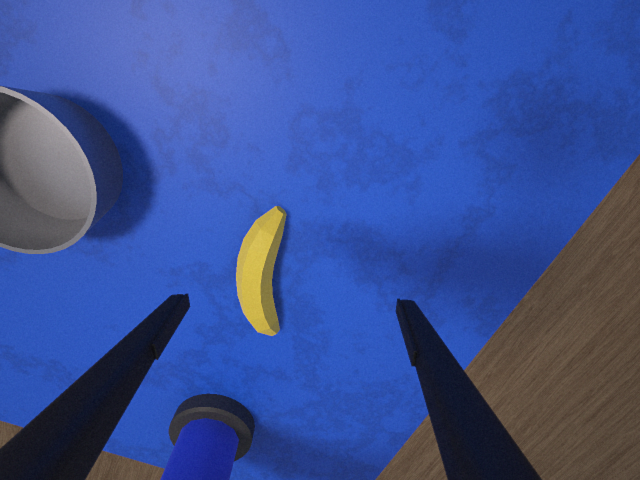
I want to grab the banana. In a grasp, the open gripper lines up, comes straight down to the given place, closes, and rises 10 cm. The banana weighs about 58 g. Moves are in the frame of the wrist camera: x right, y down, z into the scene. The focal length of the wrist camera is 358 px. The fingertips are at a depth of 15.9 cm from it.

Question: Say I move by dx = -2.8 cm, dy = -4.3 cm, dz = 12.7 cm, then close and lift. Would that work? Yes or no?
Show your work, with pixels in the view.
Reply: Open fingertips: (211, 219) and (326, 221)
Their height above the table: 1.5 cm
Way in: clear.
The fingers overlap it by 0.6 cm from their tips.
They meet a corner or a slope.
That's too steep for friction to hold.
Answer: No

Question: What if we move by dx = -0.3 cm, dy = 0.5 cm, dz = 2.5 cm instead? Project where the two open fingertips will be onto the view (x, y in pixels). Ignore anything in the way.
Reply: (200, 301) and (379, 305)

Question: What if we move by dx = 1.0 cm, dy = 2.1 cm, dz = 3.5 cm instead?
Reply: (230, 327) and (400, 331)
